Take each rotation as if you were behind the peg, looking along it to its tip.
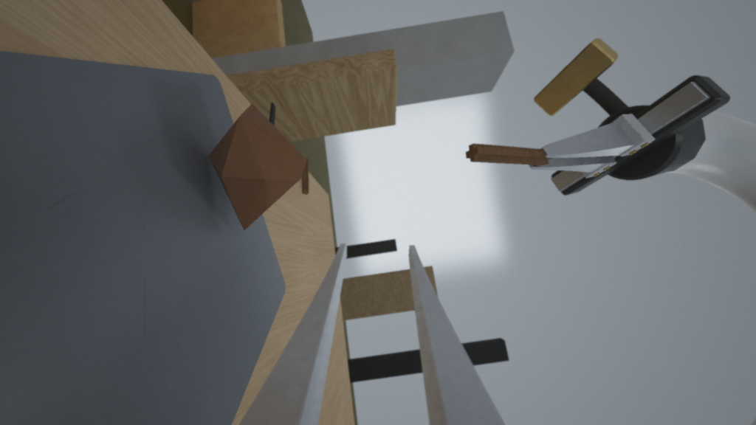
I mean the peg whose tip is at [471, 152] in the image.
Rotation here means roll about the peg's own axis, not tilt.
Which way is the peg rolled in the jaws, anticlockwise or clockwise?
Anticlockwise
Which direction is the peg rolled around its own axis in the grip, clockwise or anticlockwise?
Anticlockwise
